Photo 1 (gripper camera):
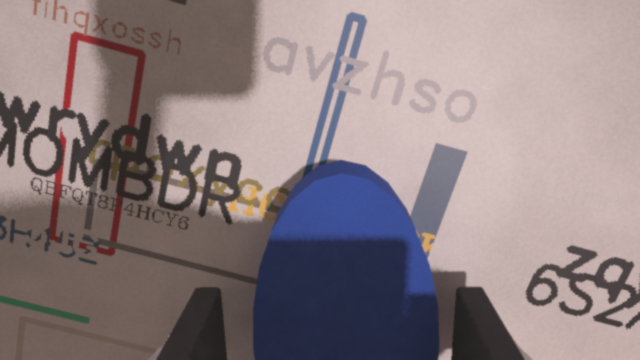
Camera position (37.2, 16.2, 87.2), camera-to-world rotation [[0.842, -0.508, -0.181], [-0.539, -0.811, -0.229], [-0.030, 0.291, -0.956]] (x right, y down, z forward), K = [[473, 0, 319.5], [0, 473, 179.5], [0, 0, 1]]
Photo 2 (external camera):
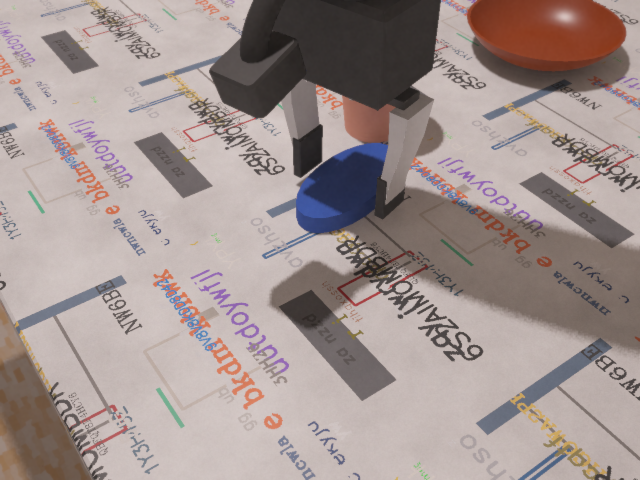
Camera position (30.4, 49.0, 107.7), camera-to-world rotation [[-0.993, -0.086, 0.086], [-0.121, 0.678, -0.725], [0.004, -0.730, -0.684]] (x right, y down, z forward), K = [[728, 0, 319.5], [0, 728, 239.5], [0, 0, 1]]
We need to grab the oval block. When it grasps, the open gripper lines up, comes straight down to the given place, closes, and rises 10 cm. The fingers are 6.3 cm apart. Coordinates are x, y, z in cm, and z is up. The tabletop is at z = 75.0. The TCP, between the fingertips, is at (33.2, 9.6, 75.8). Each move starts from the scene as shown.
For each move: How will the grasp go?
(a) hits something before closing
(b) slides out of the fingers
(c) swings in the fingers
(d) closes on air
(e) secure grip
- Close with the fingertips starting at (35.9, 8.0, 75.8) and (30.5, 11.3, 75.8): e
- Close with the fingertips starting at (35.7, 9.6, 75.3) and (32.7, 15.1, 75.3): a
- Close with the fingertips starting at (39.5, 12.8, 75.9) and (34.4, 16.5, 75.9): d
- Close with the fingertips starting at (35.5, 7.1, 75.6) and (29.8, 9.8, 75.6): e
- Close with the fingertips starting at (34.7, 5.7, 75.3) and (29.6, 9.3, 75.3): e
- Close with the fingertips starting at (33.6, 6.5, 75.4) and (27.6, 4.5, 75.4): a
